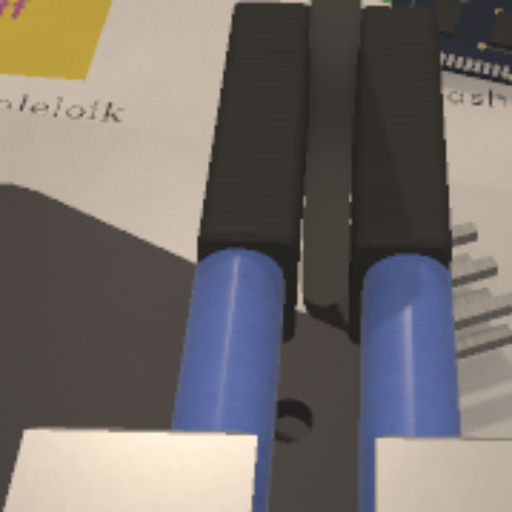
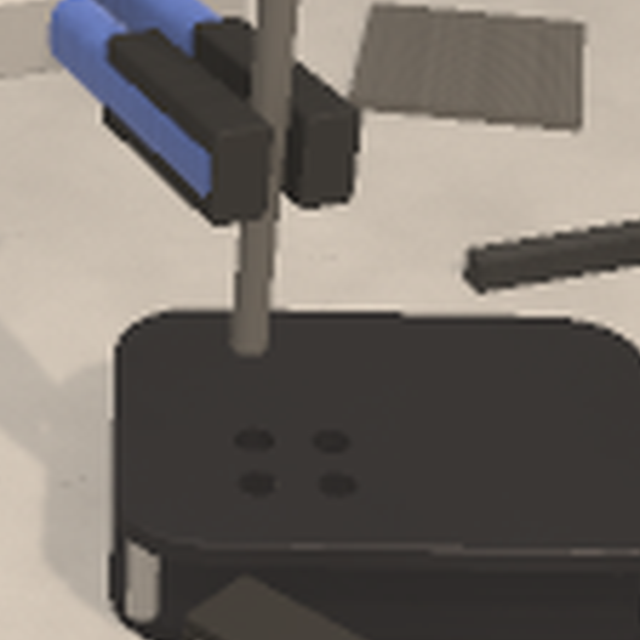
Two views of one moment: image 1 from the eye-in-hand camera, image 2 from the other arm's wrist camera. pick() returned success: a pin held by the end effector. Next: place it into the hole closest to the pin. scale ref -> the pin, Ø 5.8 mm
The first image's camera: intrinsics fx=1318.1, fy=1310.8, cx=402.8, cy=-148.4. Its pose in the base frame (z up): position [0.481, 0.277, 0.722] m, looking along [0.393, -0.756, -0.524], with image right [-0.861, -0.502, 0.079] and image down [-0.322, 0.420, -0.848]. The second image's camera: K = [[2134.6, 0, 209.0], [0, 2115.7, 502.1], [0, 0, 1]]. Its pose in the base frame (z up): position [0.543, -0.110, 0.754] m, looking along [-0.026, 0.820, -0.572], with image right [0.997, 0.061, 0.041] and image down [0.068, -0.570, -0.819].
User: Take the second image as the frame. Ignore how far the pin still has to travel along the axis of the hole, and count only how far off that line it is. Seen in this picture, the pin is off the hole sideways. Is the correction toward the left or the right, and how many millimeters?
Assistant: Toward the right, 3 mm
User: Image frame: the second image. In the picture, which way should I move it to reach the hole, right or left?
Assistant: right
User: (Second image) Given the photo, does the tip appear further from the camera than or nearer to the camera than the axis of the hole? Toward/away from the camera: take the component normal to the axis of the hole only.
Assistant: Nearer
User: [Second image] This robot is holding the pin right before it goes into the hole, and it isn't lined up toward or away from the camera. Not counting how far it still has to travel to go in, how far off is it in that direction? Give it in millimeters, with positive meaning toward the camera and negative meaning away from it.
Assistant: +2 mm
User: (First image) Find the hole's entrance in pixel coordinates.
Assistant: (288, 420)
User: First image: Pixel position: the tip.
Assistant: (323, 287)
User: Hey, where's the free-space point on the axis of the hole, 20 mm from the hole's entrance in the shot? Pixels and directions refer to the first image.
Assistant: (293, 327)
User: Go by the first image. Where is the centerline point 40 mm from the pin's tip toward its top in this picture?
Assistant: (334, 48)
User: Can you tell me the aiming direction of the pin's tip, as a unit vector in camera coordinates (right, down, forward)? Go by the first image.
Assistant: [-0.06, 0.86, 0.51]
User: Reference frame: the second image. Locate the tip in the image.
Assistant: (248, 345)
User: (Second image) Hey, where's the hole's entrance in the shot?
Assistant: (257, 483)
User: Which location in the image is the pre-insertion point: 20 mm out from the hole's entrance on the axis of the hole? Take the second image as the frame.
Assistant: (264, 380)
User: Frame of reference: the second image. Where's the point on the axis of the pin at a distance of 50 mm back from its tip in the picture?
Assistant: (274, 46)
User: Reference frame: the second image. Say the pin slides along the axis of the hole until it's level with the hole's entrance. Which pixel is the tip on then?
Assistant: (239, 489)
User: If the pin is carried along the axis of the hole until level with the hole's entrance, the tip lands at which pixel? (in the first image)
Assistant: (314, 418)
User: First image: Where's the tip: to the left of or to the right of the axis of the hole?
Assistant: Right
